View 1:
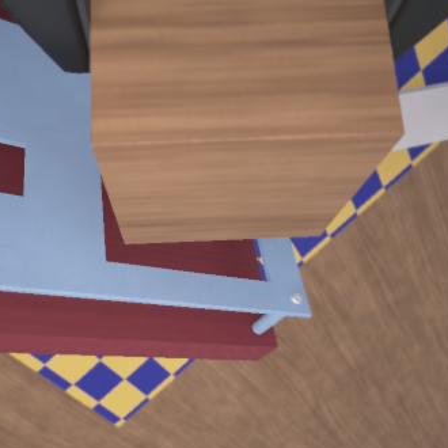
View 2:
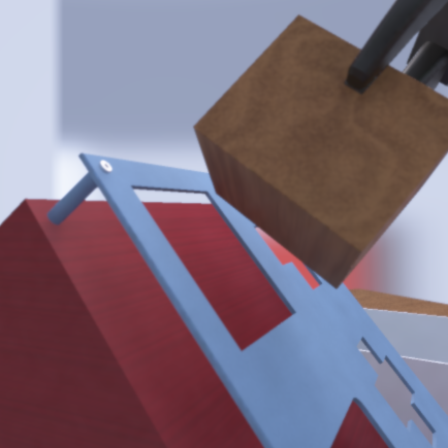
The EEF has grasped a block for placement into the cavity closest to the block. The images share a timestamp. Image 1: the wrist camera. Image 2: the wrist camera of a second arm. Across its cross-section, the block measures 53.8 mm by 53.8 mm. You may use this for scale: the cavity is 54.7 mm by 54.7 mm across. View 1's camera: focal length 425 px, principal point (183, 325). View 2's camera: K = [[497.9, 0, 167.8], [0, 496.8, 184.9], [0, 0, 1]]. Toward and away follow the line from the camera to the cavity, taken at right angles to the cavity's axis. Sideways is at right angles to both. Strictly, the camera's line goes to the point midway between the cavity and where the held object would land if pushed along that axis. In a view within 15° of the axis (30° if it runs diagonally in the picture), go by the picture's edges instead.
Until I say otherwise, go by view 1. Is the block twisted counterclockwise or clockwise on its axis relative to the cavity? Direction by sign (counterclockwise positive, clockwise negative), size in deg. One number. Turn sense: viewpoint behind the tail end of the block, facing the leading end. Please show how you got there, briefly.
Across its leading end, its midline runs from (122, 155) to (309, 148)
Matched to the cavity, that would run from (122, 157) to (309, 145)
So it's rolled about 2° clockwise
So: -2
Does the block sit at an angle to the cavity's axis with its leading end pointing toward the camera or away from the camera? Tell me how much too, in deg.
25° away
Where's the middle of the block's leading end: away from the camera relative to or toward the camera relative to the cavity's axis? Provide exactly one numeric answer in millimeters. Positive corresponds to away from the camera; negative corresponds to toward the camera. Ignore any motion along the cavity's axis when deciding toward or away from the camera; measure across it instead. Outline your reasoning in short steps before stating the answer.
View 1: leading end at (216, 151), cavity at (184, 201)
View 2: leading end at (271, 216), cavity at (221, 254)
Let g be the gap along the axis, d the offset away from view 1's camera, and s the offset to the right in view 1
s ≈ 0.7 mm
In view 1 it looks 16.5 mm out along the axis: 0.75 g + 0.66 d = 16.5
In view 2 it looks 19.2 mm out along the axis: 0.93 g - 0.23 d - 0.27 s = 19.2
Solving: g = 21.1 mm, d = 1.0 mm
So: +1.0
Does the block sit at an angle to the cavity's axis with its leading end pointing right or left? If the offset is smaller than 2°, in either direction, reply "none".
Right
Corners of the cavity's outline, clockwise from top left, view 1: (97, 120), (240, 157), (270, 282), (105, 261)
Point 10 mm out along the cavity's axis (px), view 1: (197, 179)
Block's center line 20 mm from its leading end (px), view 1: (223, 103)
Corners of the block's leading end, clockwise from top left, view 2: (192, 126), (361, 252), (336, 289), (215, 193)
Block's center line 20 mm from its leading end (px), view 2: (313, 168)
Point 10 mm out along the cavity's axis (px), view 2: (244, 236)
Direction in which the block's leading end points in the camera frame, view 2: [-0.67, 0.73, -0.13]
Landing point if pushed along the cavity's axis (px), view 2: (220, 256)
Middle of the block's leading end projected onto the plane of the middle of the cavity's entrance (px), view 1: (186, 200)
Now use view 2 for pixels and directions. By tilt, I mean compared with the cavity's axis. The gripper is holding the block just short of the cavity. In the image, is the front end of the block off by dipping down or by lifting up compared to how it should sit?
down
